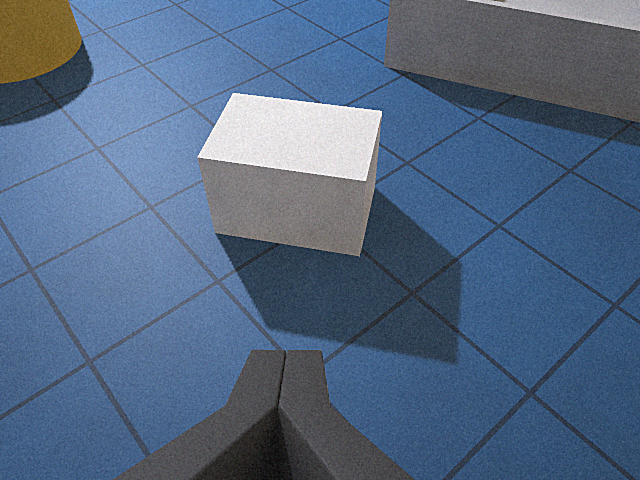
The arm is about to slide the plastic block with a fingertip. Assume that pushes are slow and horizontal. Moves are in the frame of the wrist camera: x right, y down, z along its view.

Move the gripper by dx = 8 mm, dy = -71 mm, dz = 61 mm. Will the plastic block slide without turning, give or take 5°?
No
